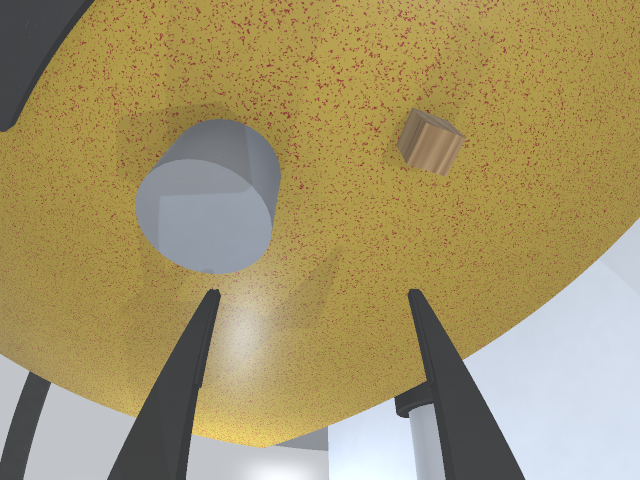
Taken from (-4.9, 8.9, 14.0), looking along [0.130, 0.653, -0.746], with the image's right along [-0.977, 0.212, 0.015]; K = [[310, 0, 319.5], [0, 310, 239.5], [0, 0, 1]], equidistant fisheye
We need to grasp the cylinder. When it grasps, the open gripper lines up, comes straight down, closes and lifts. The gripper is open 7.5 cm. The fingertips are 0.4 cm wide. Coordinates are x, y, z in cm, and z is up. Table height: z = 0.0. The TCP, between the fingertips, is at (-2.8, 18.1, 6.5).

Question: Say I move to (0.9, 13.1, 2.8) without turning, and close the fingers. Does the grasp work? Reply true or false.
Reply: false

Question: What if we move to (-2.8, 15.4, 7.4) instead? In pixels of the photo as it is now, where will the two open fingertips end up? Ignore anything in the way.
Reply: (180, 262) and (413, 262)

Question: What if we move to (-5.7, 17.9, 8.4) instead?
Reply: (284, 323) and (492, 314)

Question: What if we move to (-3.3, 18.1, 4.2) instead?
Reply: (239, 250) and (406, 250)

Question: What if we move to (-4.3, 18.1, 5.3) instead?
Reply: (257, 264) and (435, 263)

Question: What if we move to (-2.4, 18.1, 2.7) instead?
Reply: (228, 231) and (382, 231)

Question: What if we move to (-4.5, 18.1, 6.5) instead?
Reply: (258, 287) and (447, 284)

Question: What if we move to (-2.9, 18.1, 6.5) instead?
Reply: (220, 292) and (409, 291)

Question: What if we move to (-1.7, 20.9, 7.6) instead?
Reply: (220, 350) and (386, 350)
